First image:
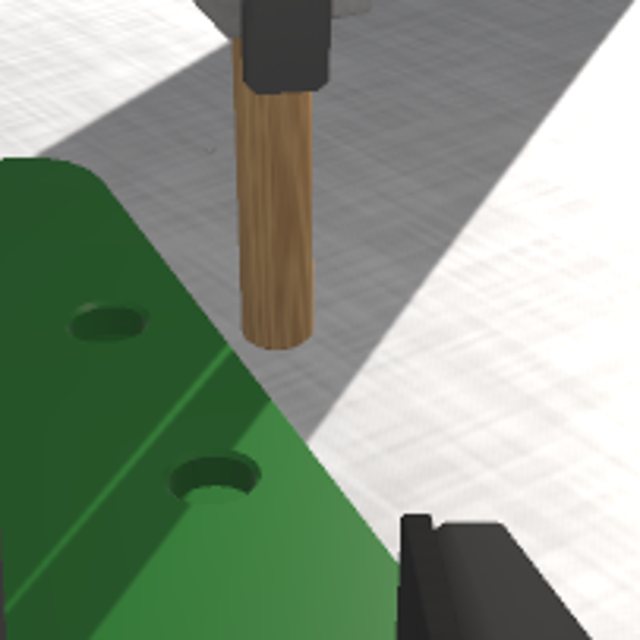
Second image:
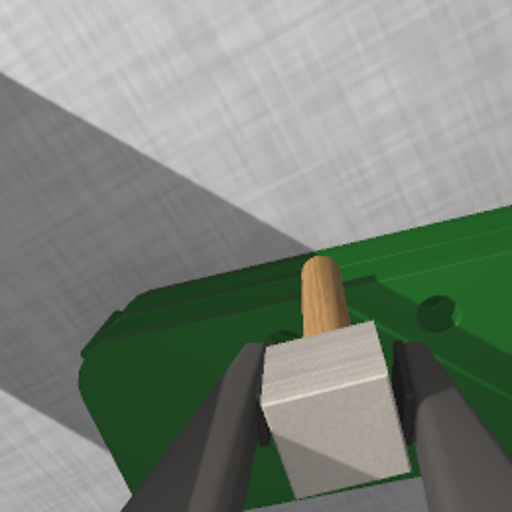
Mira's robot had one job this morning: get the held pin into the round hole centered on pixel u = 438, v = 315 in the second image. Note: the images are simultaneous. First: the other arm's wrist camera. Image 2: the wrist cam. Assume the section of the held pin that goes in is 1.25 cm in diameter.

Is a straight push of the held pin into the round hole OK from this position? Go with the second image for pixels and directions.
Not yet. Tilt the held pin's rear end 4° to the left, pivoting on its tip. Move the held pin 3.54 cm to the right and 2.37 cm away from the viewer. Then slide it straight in.
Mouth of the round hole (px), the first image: [211, 476]
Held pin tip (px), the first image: [277, 332]
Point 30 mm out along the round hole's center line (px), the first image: [203, 308]
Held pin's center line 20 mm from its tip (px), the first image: [275, 233]
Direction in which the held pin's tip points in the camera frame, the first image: [0.04, 0.82, 0.58]
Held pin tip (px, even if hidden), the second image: [321, 273]
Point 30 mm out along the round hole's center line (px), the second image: [456, 361]
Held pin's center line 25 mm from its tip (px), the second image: [324, 306]
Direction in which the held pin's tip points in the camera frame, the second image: [-0.07, -0.41, 0.91]
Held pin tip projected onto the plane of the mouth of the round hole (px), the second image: [321, 271]
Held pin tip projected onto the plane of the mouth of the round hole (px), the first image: [277, 340]
